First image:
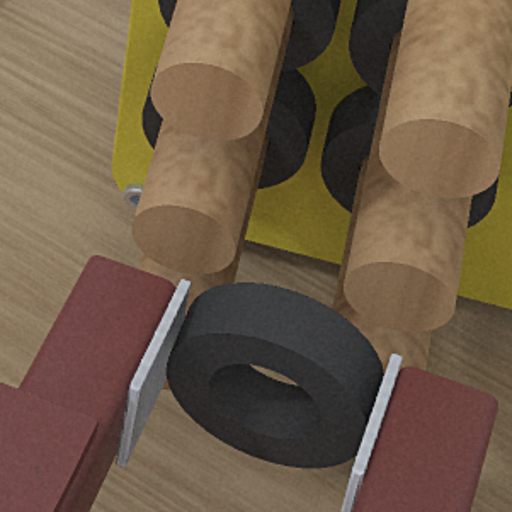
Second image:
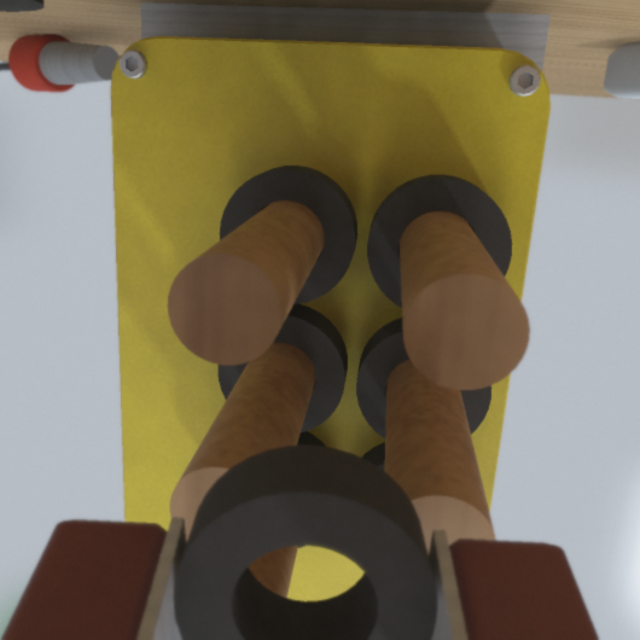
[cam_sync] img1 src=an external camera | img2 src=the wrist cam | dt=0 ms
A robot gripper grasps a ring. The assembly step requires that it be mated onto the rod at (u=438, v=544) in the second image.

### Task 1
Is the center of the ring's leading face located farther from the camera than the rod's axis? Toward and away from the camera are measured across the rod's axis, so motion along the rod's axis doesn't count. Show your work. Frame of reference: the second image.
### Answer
The second image: leading end at [306, 547], rod at [438, 544]
The first image: leading end at [283, 349], rod at [183, 240]
Let g be the gap along the axis, d the offset away from the second image's camera, and s the offset to the right in the second image
s ≈ -15.5 mm
In the second image it looks 0.0 mm out along the axis: 0.62 g + 0.78 d + 0.12 s = 0.0
In the first image it looks 9.8 mm out along the axis: 0.79 g - 0.61 d + 0.07 s = 9.8
Solving: g = 9.7 mm, d = -5.3 mm
Answer: no
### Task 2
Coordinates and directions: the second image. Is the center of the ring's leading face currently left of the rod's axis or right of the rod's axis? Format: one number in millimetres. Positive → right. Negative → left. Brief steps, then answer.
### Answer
Leading end at [306, 547], rod at [438, 544]
Gap along the axis ≈ 9.5 mm
Pushed straight on, it lands at [317, 496]
Its miss has a component of 123.7 px left
Scale that way ≈ 7.99 px/mm
Offset = 123.7 / 7.99 = 15.5 mm
Answer: -15.5
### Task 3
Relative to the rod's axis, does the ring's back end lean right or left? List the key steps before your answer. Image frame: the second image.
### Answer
Leading end at [306, 547]
10 mm back along its center line: [304, 618]
If it were straight, that would be at [292, 617]
The difference has a component of 11.3 px right
At about 10.31 px/mm, that's 11.3 / 10.31 = 1.1 mm
Its back end leans asin(1.1 / 10) = 6° that way, so its leading end points left
Answer: right
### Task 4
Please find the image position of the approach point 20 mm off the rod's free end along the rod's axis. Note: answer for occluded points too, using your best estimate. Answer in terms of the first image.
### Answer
[150, 359]
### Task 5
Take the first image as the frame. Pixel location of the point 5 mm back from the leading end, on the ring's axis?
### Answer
[272, 378]
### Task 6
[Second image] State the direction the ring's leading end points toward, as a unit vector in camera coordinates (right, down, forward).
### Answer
[0.03, -0.25, 0.97]
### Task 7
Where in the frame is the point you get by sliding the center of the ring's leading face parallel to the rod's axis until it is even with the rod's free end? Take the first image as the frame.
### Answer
[296, 292]
